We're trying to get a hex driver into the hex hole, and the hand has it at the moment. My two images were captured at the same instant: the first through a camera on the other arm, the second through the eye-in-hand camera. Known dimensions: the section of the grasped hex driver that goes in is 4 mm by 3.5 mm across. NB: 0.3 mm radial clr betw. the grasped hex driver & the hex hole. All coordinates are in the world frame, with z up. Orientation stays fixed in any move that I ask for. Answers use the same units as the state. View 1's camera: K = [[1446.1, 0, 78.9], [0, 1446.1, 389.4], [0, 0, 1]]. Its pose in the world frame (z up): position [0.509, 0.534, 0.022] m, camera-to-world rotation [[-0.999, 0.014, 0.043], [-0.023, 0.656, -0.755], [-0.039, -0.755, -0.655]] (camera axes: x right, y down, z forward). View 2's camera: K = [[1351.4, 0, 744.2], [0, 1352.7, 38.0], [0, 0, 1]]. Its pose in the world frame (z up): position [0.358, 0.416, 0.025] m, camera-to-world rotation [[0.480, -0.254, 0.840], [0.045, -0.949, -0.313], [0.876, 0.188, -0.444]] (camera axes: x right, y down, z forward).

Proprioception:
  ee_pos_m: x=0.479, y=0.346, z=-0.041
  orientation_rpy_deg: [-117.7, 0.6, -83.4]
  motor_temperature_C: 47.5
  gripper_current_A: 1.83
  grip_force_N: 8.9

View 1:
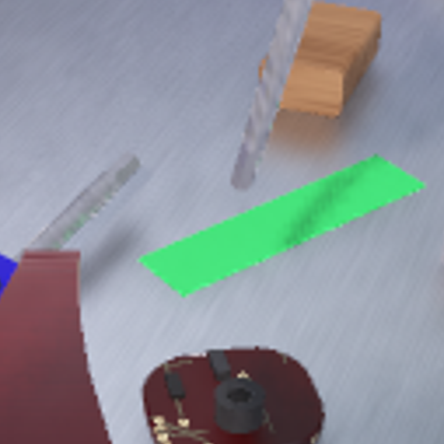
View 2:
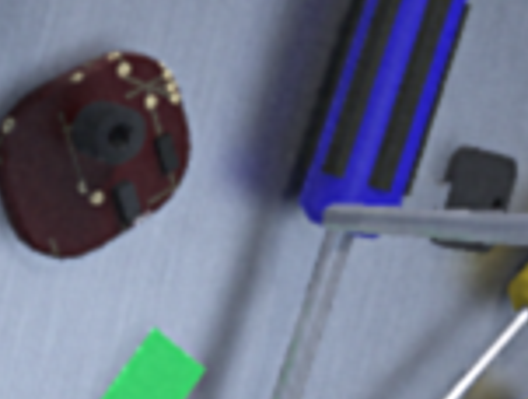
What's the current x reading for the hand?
0.479 m
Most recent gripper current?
1.83 A
